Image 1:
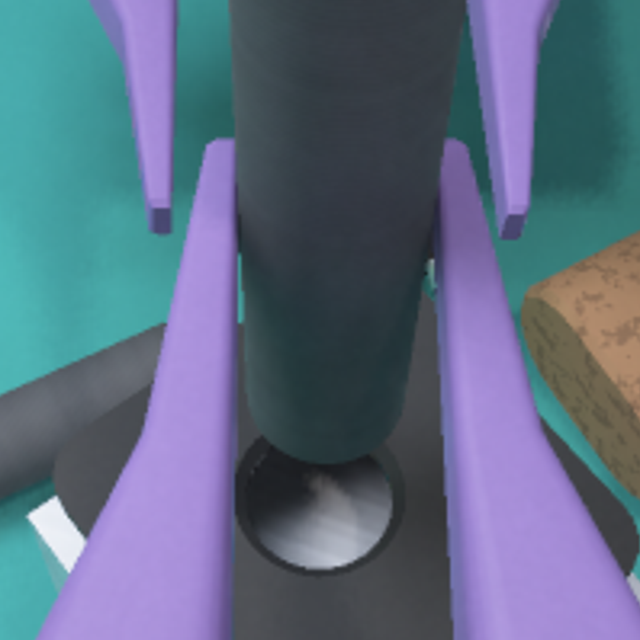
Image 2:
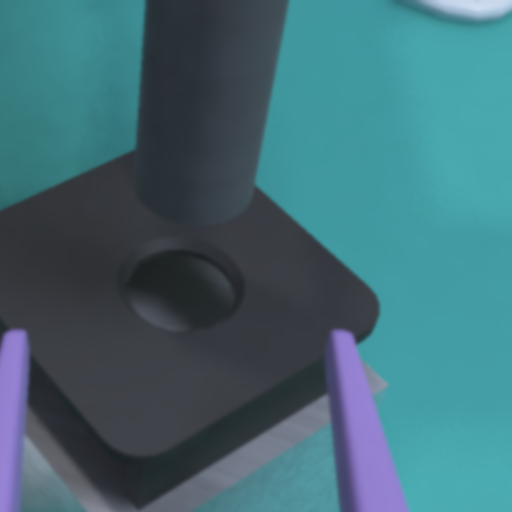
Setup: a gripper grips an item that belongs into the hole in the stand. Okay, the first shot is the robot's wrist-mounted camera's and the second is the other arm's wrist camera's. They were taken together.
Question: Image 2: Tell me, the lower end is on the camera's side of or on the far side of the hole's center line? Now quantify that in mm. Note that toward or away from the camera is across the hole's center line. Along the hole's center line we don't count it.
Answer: camera's side, 2.0 mm
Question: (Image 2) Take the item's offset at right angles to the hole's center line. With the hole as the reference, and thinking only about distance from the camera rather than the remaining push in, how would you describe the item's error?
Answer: Closer to the camera than the target
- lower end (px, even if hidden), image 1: [325, 393]
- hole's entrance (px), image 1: [319, 493]
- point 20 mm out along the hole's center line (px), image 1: [323, 406]
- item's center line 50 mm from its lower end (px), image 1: [345, 38]
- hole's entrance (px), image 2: [180, 282]
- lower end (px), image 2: [192, 188]
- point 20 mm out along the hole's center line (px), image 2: [196, 163]
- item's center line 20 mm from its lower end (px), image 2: [212, 36]
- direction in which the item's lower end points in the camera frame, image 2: [-0.06, 0.60, 0.80]
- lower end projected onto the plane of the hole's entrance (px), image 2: [179, 294]
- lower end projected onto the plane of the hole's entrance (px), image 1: [321, 473]
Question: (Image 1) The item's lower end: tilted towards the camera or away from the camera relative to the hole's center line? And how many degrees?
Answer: 0.0°
